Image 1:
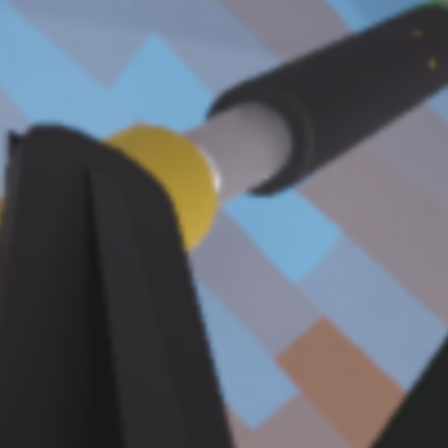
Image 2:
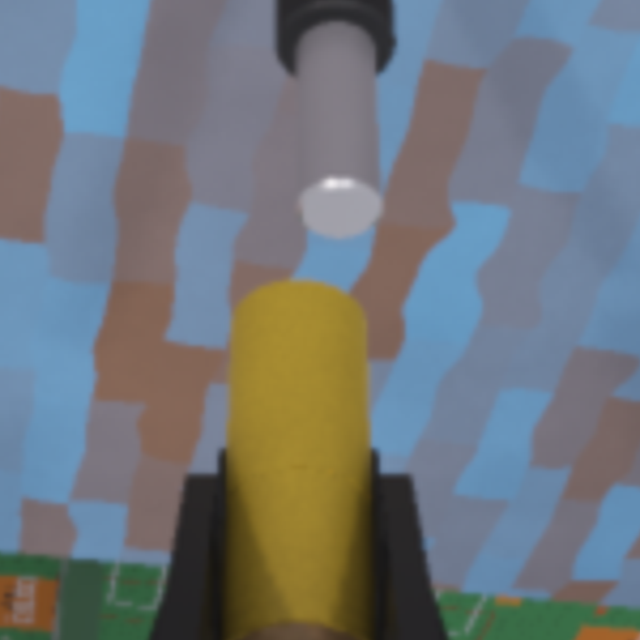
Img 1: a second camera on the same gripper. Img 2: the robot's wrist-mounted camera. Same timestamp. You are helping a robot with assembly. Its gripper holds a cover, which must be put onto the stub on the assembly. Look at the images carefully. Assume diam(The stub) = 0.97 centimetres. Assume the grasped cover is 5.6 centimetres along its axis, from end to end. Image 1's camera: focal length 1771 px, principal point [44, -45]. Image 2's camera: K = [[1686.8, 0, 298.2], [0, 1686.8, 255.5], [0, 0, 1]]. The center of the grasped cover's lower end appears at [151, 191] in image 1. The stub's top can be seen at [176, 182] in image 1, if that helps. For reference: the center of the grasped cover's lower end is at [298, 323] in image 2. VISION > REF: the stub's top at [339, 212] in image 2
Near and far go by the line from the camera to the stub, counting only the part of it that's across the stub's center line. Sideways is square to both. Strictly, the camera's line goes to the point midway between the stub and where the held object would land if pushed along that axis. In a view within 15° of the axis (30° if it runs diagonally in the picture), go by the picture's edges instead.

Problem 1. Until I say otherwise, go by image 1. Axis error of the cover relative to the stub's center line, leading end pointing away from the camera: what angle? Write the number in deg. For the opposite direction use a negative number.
1
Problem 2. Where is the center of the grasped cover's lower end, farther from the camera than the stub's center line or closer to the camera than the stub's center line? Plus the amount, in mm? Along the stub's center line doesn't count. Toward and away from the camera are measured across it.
5 mm closer
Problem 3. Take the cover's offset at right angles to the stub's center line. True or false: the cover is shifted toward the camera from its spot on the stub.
True
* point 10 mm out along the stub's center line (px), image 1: [143, 200]
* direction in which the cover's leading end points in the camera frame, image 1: [0.39, -0.10, 0.91]
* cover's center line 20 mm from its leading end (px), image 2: [298, 477]
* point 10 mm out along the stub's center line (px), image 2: [341, 280]
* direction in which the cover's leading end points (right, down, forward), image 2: [0.00, -0.72, 0.70]
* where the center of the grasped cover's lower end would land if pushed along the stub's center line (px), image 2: [298, 200]
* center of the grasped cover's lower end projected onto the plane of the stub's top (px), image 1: [211, 159]
